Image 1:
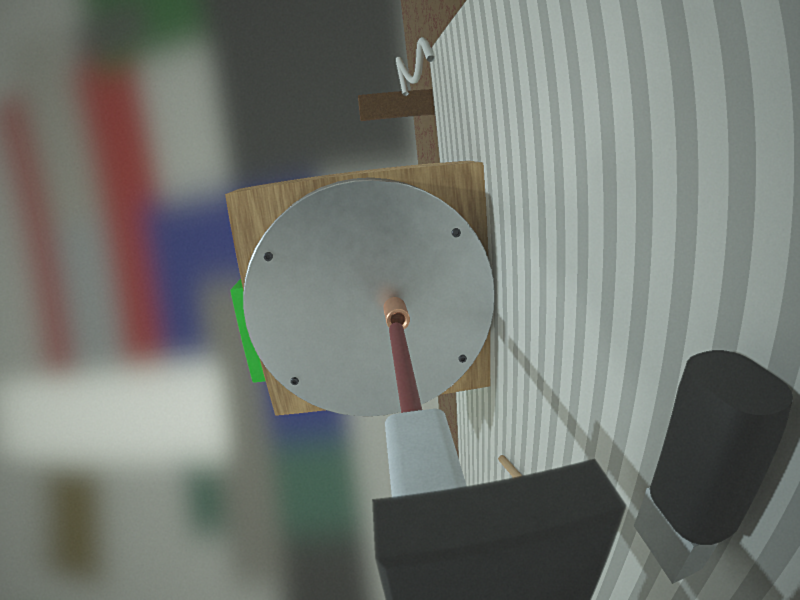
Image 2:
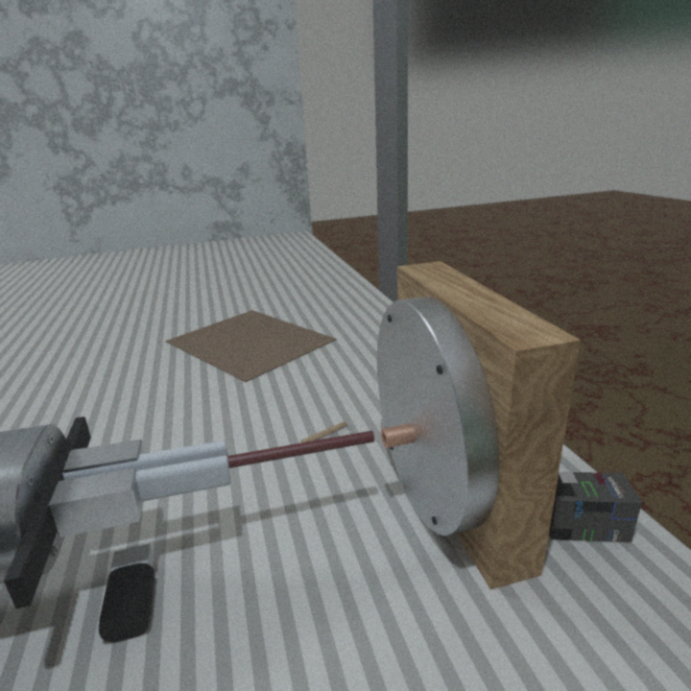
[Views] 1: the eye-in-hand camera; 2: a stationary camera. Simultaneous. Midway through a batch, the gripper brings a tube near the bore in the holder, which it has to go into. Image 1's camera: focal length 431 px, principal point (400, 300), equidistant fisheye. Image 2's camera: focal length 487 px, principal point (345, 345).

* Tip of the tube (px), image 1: (396, 329)

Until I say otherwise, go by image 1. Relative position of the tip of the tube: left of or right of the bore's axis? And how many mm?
Left, 2.0 mm

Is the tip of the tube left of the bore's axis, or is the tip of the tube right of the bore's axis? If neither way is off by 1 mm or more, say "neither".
Left
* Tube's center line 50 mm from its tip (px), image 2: (288, 451)
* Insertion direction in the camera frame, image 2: [0.97, -0.15, 0.21]

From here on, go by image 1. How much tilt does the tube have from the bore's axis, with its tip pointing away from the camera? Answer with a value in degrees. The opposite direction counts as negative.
+1

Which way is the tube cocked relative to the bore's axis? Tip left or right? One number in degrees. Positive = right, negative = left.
+1
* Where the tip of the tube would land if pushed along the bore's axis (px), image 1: (394, 324)
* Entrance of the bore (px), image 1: (398, 320)
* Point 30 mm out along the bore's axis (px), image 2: (334, 448)
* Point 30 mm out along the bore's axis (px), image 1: (405, 347)
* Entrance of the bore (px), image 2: (383, 438)
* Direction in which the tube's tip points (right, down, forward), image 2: [0.97, -0.13, 0.23]

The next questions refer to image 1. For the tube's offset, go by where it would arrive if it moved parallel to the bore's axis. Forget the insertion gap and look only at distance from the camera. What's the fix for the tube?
Move it toward the camera.
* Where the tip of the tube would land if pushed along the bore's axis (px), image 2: (382, 434)
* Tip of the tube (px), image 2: (372, 436)
